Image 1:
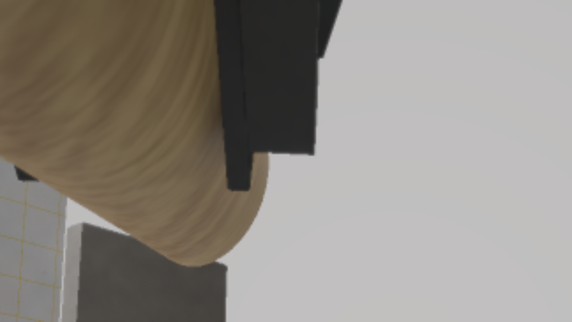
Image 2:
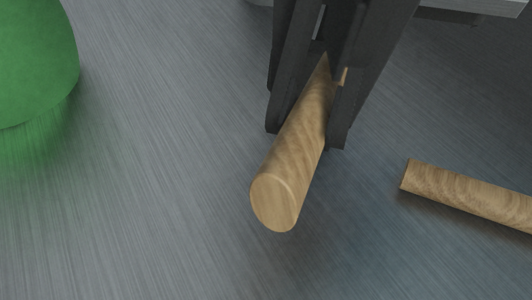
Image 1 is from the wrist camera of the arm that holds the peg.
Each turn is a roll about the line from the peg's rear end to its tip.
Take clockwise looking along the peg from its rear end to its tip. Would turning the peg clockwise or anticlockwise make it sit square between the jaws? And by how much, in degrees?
17° anticlockwise
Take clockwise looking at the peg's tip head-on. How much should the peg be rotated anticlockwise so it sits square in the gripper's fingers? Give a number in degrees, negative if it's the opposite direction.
-17
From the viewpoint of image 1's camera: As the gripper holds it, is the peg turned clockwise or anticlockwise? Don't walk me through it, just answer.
clockwise
